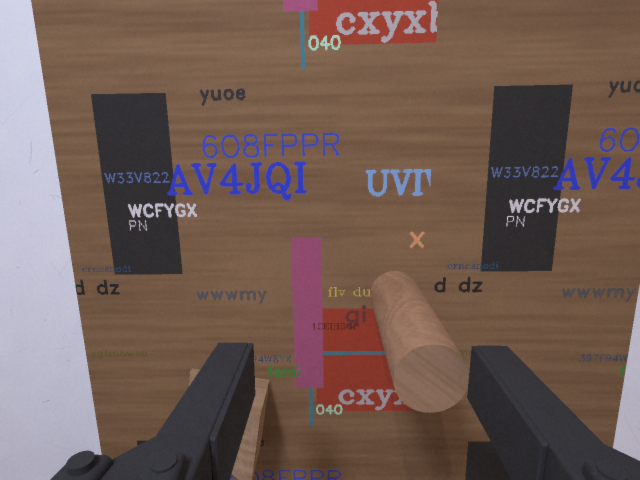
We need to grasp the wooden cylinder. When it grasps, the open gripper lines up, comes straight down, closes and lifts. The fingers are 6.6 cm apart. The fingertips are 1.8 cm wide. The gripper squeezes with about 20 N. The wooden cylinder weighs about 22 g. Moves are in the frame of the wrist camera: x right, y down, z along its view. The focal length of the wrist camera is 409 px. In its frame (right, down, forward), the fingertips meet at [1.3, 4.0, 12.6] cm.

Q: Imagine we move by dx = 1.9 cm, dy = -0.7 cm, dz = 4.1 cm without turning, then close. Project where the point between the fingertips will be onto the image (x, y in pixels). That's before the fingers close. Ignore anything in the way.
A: [398, 320]

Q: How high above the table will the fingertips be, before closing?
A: 4.0 cm

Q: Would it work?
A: Yes.

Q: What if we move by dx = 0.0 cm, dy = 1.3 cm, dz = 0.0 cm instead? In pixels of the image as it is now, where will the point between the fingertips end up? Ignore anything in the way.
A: [361, 411]

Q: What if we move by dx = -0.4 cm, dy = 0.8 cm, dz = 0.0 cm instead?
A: [349, 394]

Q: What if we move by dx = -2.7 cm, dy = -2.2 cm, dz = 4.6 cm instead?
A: [286, 282]

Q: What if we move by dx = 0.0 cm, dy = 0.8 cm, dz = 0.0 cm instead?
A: [361, 398]

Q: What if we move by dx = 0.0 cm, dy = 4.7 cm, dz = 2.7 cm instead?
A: [353, 472]

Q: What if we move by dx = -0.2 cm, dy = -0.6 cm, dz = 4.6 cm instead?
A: [344, 322]
